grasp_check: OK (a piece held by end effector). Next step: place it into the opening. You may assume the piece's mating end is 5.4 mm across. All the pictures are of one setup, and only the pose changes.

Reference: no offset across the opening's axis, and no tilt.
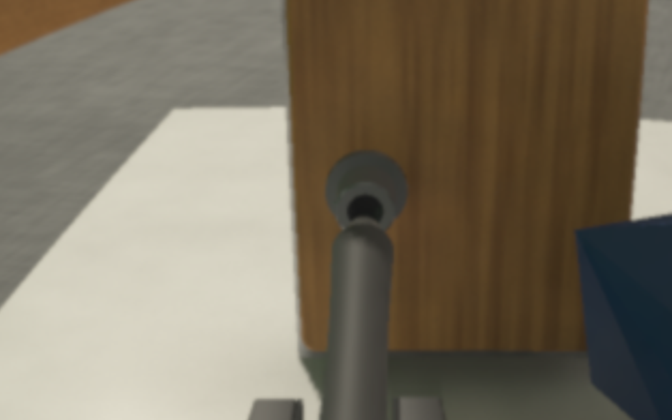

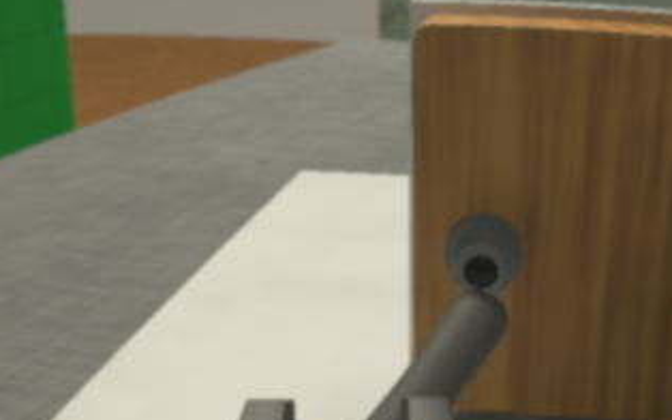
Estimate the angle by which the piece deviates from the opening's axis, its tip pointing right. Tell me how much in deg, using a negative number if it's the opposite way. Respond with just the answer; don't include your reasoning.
+9.1

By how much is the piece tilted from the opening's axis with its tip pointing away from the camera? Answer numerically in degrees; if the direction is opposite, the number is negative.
+4.8

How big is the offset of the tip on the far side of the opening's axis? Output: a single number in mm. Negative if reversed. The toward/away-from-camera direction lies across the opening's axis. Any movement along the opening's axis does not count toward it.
+1

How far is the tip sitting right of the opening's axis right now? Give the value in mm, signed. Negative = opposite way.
+2
